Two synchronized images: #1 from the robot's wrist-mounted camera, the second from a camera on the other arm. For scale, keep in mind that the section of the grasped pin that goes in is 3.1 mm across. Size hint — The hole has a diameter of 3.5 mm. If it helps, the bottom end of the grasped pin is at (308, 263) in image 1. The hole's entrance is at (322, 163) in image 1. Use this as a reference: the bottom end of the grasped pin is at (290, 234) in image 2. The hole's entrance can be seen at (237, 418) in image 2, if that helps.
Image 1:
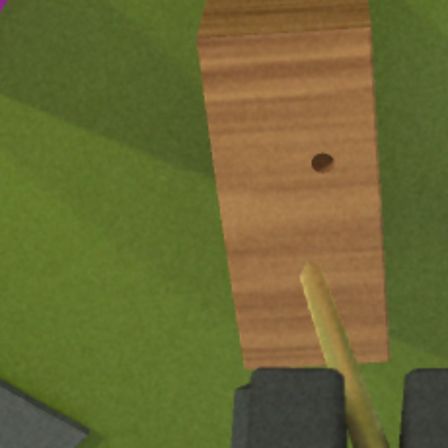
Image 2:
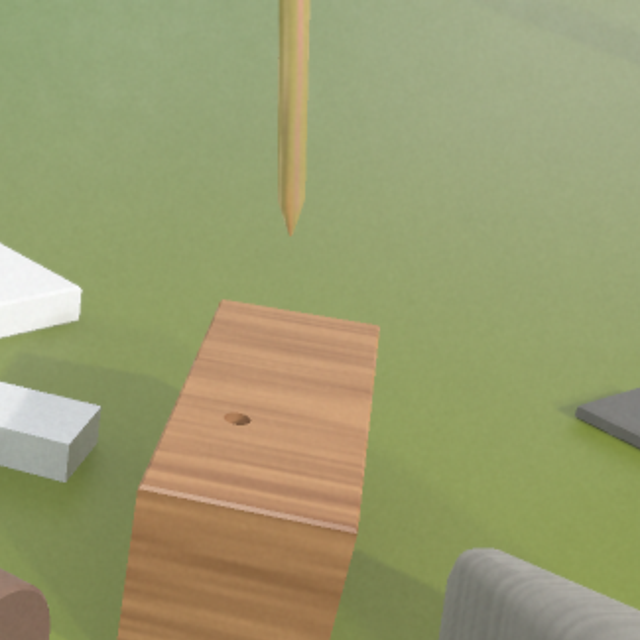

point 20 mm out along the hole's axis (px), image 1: (324, 240)
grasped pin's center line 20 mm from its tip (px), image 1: (329, 327)
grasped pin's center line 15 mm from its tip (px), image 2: (292, 111)
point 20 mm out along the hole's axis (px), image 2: (264, 268)
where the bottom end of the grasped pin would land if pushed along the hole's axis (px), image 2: (254, 420)
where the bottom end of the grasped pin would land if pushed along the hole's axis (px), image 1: (308, 167)

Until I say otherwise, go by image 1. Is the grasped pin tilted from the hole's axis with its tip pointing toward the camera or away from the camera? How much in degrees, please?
15.3° away

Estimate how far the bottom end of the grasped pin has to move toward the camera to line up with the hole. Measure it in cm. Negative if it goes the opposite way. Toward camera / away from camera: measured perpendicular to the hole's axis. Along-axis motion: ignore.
0.07

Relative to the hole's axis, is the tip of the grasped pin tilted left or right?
left

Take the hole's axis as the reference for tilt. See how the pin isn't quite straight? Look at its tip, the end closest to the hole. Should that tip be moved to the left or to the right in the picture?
Right

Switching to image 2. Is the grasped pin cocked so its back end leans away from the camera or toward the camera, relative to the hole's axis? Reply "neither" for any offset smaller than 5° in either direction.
toward

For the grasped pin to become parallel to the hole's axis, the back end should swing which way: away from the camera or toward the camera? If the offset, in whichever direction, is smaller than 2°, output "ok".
away
